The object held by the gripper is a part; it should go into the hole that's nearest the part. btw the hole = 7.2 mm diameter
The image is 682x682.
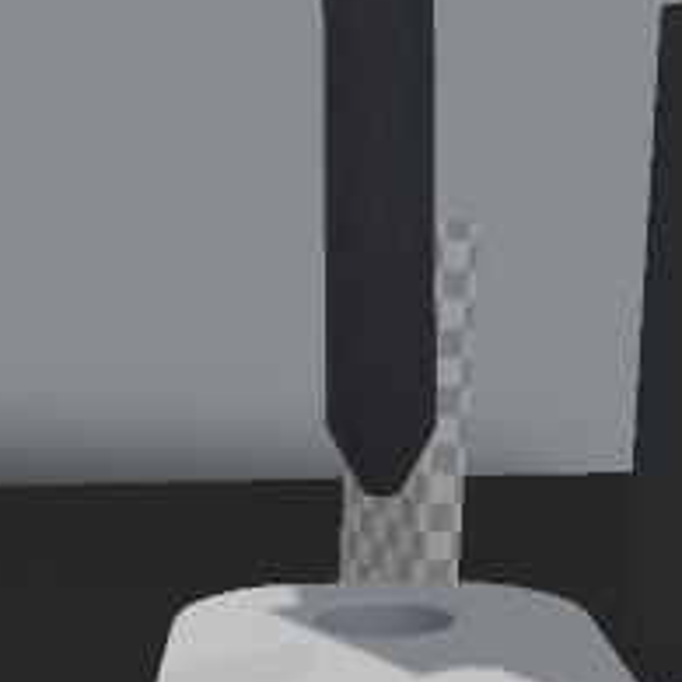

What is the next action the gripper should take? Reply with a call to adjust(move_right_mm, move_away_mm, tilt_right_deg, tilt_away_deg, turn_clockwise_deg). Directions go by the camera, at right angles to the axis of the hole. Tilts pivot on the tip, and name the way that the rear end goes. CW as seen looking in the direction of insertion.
adjust(0.0, 0.0, 0, 0, 0)

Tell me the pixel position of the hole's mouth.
(382,617)

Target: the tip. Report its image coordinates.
(381,492)

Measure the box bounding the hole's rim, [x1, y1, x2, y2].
[313, 599, 452, 636]

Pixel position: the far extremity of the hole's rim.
(382,599)

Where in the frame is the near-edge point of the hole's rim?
(382,636)

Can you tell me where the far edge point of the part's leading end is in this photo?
(381,489)

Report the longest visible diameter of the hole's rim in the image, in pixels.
140 px

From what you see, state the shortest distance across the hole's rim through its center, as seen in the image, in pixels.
37 px

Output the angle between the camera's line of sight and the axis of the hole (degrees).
75°

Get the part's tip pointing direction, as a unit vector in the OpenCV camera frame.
[0.01, 1.00, 0.02]

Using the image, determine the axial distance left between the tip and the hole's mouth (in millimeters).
6.4 mm

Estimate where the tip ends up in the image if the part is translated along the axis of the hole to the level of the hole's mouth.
(382,617)
